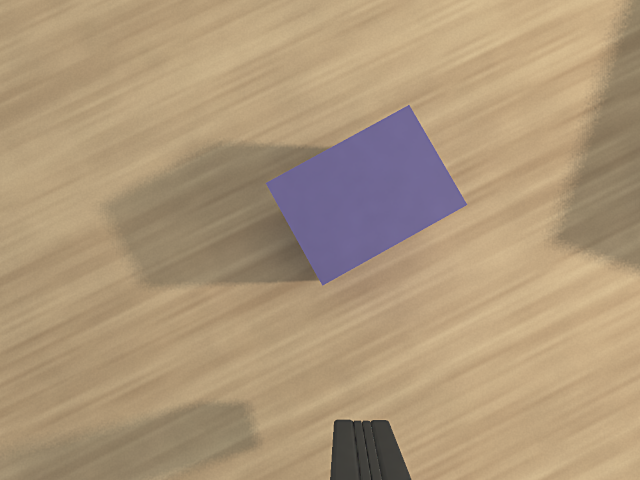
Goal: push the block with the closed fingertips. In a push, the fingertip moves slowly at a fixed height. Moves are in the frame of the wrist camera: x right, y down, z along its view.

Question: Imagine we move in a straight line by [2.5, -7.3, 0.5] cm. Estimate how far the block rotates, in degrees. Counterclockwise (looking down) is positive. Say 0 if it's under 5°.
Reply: 26

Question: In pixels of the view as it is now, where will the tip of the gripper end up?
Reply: [439, 206]

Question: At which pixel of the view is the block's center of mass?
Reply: [358, 205]

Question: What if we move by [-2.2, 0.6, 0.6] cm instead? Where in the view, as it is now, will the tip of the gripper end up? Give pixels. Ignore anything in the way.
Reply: [289, 453]

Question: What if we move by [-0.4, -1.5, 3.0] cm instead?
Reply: [343, 366]

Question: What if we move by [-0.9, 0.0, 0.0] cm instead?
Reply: [330, 445]

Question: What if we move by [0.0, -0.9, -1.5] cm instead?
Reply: [366, 437]
